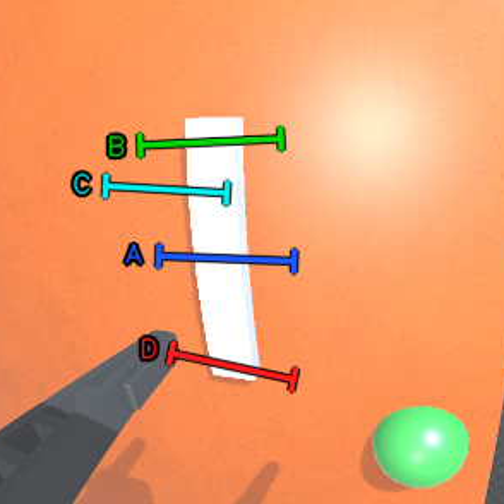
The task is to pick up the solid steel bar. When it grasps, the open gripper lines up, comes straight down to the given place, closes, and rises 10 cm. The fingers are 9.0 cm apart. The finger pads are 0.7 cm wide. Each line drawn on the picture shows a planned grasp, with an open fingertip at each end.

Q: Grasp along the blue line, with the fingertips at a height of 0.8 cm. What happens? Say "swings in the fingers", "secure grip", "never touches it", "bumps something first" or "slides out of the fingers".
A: secure grip
